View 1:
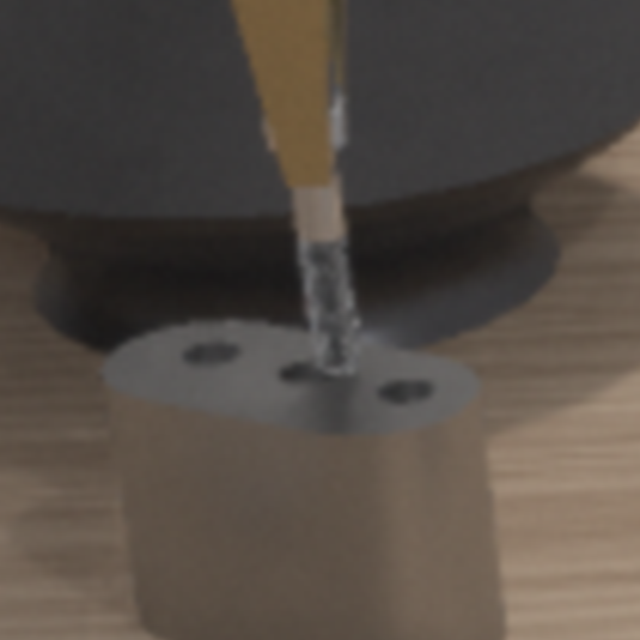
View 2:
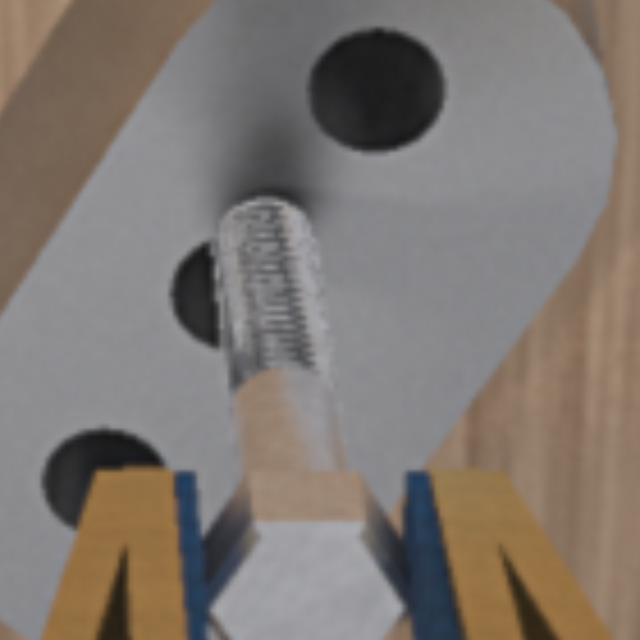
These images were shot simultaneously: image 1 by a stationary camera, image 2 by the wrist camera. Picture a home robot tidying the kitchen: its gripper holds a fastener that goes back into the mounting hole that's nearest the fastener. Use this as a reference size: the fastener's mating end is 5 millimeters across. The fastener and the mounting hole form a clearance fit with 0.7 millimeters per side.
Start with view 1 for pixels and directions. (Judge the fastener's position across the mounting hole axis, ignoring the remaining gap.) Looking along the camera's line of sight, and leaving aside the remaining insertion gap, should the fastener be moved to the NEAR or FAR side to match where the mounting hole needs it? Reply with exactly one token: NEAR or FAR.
FAR

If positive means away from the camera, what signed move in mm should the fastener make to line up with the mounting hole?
+1.8 mm

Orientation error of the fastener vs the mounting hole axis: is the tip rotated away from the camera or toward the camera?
Away

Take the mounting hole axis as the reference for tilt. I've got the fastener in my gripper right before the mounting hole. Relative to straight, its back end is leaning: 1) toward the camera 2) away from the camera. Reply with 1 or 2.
1

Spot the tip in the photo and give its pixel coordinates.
(338, 365)

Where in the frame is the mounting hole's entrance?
(308, 372)

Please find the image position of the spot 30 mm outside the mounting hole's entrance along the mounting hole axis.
(275, 118)

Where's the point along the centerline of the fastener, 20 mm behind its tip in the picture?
(316, 201)

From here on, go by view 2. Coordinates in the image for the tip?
(264, 242)

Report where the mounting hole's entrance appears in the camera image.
(236, 294)

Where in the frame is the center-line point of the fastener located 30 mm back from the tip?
(304, 584)

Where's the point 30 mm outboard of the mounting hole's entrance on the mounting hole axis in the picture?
(227, 638)

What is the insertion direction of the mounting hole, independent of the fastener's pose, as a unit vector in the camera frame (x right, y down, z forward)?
[0.06, -0.52, 0.85]

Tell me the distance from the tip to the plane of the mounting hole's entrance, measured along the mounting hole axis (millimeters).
1.3 mm

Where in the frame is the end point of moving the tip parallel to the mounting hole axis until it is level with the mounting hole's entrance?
(264, 230)

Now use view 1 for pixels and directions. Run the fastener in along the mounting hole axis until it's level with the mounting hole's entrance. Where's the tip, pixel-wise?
(340, 375)

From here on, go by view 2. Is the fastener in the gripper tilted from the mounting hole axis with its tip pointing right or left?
Left

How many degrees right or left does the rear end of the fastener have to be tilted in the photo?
3.5° left.
